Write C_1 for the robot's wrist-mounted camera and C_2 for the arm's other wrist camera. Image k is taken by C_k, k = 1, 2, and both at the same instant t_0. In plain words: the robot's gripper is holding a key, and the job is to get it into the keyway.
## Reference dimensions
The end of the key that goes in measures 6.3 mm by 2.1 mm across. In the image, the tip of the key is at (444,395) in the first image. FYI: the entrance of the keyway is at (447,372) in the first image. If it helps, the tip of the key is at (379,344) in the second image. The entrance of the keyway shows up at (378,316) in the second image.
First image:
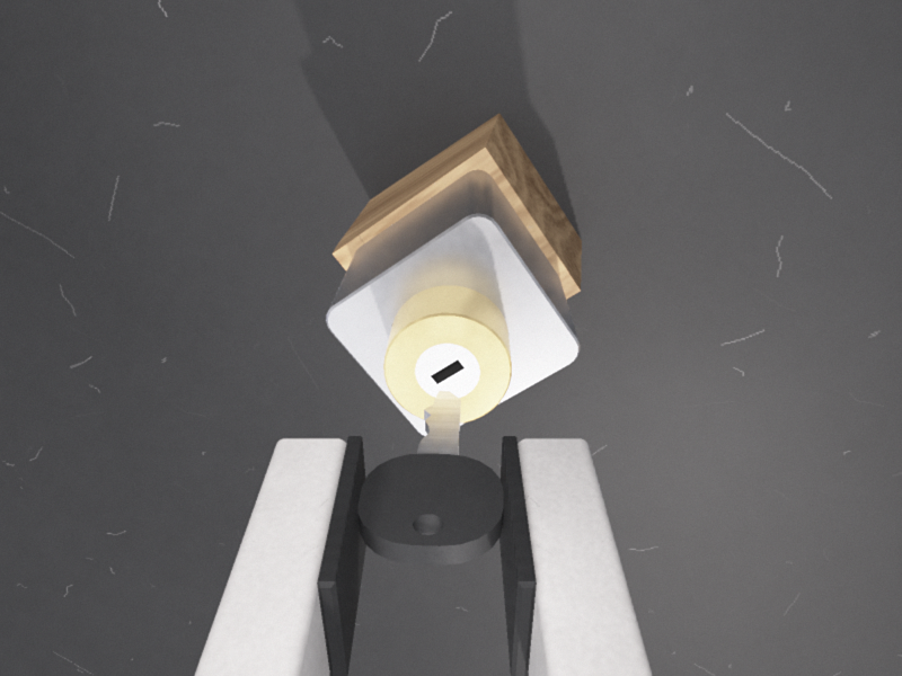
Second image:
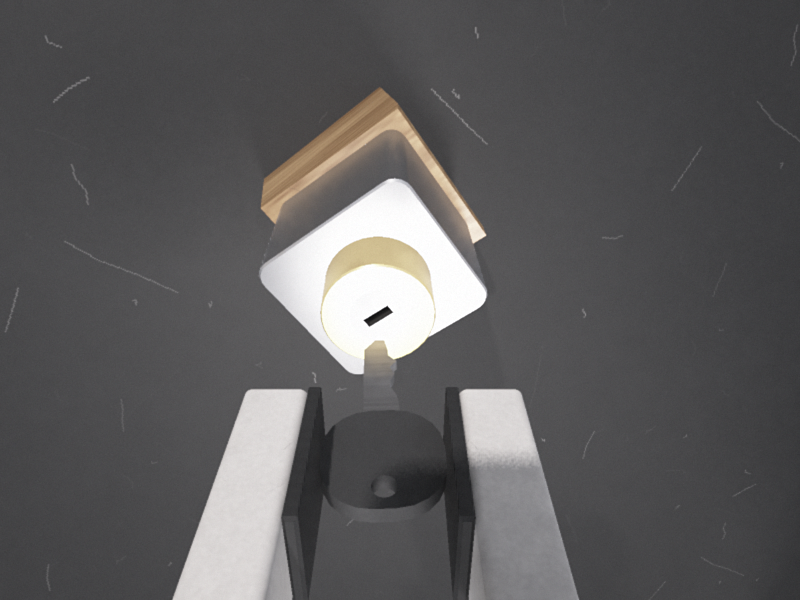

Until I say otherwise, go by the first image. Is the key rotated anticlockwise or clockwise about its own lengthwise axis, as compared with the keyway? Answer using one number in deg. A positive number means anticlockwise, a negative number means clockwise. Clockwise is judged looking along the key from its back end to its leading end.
-35
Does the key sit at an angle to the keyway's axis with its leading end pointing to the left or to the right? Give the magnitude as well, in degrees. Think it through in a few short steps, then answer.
Leading end at (444,395)
30 mm back along its center line: (431,505)
If it were straight, that would be at (435,511)
The difference has a component of 4.5 px to the left
At about 7.23 px/mm, that's 4.5 / 7.23 = 0.6 mm
Its back end leans asin(0.6 / 30) = 1° that way, so its leading end points to the right
=> 1 degree right
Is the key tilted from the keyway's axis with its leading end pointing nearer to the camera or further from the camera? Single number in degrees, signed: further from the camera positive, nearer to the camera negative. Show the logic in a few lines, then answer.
If it were straight, the key would be seen about 32° from end-on
It's seen about 30° from end-on
Its back end leans 32 - 30 = 2° nearer to the camera, so its leading end points further from the camera
=> +2
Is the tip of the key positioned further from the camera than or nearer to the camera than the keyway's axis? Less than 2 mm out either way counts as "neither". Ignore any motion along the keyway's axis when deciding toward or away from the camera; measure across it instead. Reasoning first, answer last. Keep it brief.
The first image: leading end at (444,395), keyway at (447,372)
The second image: leading end at (379,344), keyway at (378,316)
Let g be the gap along the axis, d the offset away from the first image's camera, and s the offset to the right in the first image
s ≈ -0.3 mm
In the first image it looks 4.3 mm out along the axis: 0.5 g + 0.86 d = 4.3
In the second image it looks 5.6 mm out along the axis: 0.56 g - 0.83 d - 0.04 s = 5.6
Solving: g = 9.3 mm, d = -0.4 mm
=> neither
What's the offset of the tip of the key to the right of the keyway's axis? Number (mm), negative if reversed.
-0.3
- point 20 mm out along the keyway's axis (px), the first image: (443,433)
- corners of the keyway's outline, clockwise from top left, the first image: (430,375), (458,359), (465,368), (437,384)
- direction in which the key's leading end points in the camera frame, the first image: [0.05, -0.43, 0.90]
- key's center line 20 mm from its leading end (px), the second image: (382,416)
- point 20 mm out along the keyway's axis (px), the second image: (378,376)
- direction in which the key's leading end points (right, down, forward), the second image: [-0.05, -0.56, 0.82]
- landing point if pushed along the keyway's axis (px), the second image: (379,318)
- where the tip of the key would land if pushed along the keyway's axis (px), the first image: (446,369)
